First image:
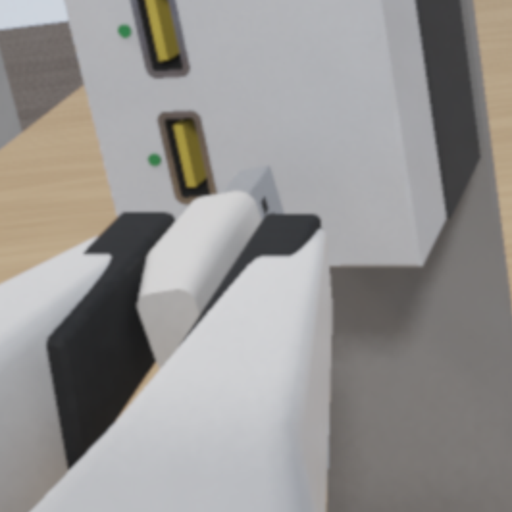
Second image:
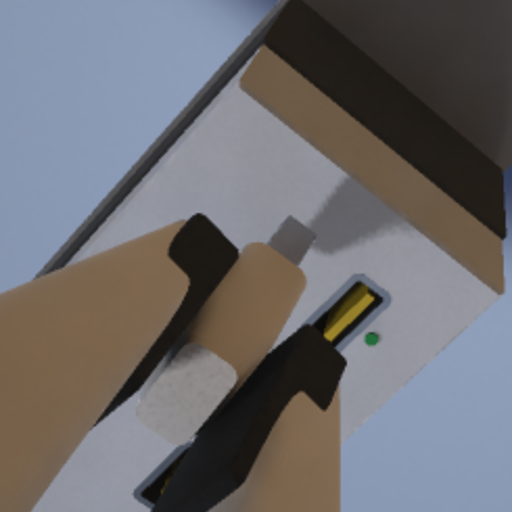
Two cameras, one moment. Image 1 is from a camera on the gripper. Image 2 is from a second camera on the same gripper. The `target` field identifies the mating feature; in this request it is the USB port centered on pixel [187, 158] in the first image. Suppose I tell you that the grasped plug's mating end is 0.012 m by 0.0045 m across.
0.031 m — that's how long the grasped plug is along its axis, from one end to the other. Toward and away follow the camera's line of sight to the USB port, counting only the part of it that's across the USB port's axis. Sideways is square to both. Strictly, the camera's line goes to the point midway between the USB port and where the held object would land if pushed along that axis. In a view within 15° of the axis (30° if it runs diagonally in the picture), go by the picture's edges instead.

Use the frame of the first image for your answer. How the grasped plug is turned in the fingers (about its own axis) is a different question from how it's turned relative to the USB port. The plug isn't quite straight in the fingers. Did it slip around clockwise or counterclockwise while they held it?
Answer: It slipped around counterclockwise, 11 degrees.
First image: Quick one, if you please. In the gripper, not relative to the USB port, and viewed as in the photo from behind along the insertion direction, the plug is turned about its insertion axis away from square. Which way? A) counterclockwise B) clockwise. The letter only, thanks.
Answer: A
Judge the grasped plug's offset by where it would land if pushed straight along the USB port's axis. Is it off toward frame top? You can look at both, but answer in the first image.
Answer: No
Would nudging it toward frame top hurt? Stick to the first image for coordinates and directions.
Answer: No
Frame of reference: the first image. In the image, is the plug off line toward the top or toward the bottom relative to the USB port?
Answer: Toward the bottom
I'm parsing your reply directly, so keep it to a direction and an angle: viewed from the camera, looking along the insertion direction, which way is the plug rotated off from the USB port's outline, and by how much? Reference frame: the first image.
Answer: counterclockwise 6°
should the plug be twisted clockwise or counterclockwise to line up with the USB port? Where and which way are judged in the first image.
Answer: clockwise
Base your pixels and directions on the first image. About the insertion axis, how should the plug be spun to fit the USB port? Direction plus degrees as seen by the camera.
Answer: CW 6°
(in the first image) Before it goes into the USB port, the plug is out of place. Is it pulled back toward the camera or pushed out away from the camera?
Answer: Pulled back
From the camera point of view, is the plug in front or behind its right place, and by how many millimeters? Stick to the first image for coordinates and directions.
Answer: In front, 8.3 mm
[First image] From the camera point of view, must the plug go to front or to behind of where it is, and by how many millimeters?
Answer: To behind, 8.3 mm
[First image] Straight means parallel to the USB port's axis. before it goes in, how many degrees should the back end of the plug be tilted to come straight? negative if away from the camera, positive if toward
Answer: -6°
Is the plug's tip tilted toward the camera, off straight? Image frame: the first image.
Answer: No.
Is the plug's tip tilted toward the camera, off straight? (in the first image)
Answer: No.
